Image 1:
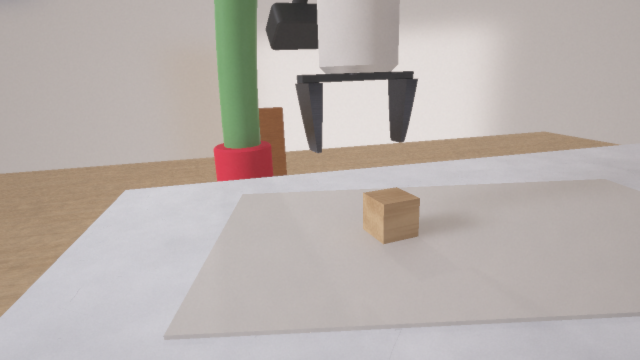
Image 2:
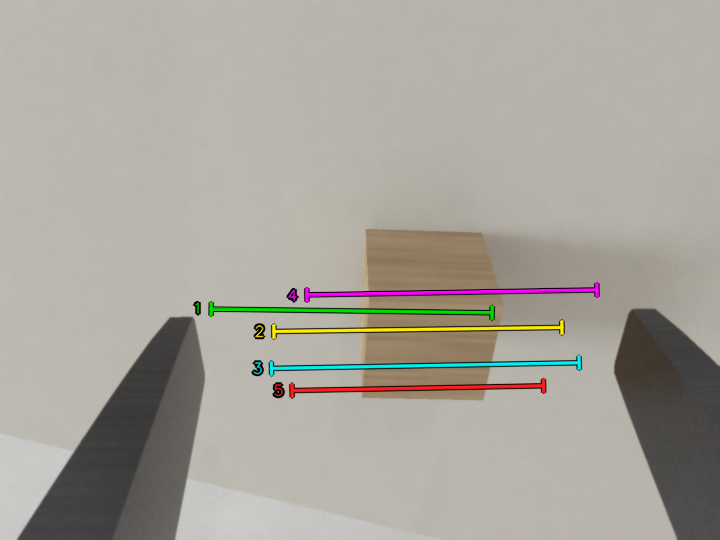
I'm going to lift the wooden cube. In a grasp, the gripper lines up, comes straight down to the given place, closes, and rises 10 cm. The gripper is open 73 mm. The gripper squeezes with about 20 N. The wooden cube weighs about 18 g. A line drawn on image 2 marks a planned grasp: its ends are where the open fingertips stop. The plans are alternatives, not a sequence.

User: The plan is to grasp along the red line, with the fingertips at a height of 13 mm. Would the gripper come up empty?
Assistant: Yes

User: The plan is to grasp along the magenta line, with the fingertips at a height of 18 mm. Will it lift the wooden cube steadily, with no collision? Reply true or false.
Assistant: true

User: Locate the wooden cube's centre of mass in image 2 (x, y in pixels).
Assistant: (423, 313)
